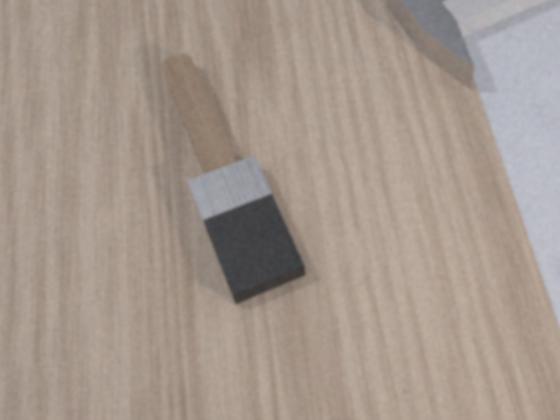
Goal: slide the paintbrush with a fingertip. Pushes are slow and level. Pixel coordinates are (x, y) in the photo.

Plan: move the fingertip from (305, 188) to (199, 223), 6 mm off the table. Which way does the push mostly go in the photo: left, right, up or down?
left

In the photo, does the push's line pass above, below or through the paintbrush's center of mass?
Below it

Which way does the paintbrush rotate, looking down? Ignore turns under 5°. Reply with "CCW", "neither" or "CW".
CW
